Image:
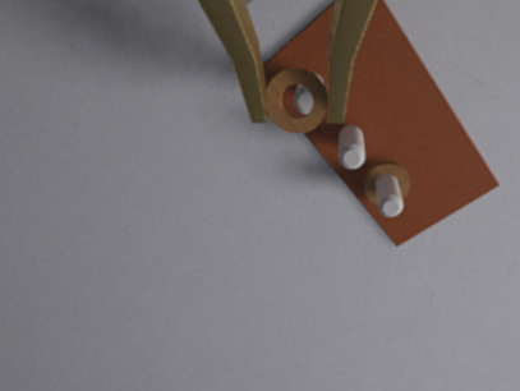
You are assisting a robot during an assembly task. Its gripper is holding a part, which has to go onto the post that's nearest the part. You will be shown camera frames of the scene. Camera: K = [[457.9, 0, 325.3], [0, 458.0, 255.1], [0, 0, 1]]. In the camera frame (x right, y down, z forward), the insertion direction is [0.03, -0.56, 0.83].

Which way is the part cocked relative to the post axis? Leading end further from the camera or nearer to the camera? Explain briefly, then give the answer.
Leading end at (297, 100)
10 mm back along its center line: (294, 103)
If it were straight, that would be at (295, 108)
The difference has a component of 4.2 px nearer to the camera
At about 2.98 px/mm, that's 4.2 / 2.98 = 1.4 mm
Its tail end leans asin(1.4 / 10) = 8° that way, so its leading end points further from the camera
Answer: further
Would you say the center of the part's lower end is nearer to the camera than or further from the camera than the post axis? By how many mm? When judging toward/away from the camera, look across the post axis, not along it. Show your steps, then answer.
Leading end at (297, 100), post at (307, 101)
Gap along the axis ≈ 10.4 mm
Pushed straight on, it lands at (299, 92)
Its miss has a component of 6.8 px nearer to the camera
Scale that way ≈ 2.7 px/mm
Offset = 6.8 / 2.7 = 2.5 mm
Answer: 2.5 mm nearer
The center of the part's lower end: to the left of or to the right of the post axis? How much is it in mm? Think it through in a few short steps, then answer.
Leading end at (297, 100), post at (307, 101)
Gap along the axis ≈ 10.4 mm
Pushed straight on, it lands at (299, 92)
Its miss has a component of 9.7 px to the left
Scale that way ≈ 2.69 px/mm
Offset = 9.7 / 2.69 = 3.6 mm
Answer: 3.6 mm left
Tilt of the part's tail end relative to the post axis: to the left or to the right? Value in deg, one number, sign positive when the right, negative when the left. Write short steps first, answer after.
Leading end at (297, 100)
10 mm back along its center line: (294, 103)
If it were straight, that would be at (295, 108)
The difference has a component of 1.5 px to the left
At about 3.02 px/mm, that's 1.5 / 3.02 = 0.5 mm
Its tail end leans asin(0.5 / 10) = 3° that way, so its leading end points to the right
Answer: -3
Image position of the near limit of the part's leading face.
(305, 68)
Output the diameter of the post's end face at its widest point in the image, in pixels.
19
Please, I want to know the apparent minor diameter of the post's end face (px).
18
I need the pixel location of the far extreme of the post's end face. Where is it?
(305, 110)
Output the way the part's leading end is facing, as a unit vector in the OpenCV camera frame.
[0.04, -0.43, 0.90]
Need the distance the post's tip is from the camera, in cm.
18.2 cm
